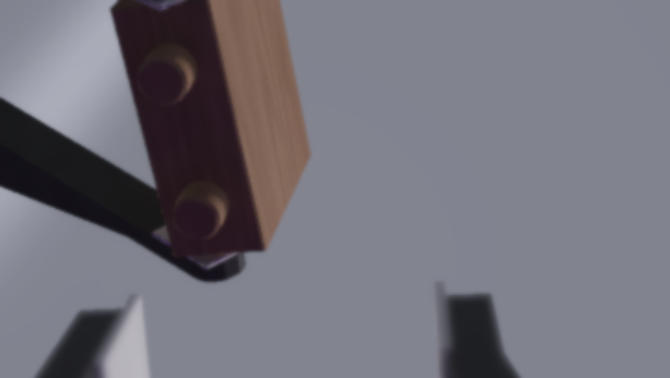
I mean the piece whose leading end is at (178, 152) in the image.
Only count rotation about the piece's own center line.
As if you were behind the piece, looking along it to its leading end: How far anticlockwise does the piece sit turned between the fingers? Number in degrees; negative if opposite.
-4.4
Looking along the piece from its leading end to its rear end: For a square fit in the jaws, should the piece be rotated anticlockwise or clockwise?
Clockwise
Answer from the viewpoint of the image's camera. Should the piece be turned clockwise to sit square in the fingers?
Yes
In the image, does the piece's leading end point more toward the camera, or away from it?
Toward
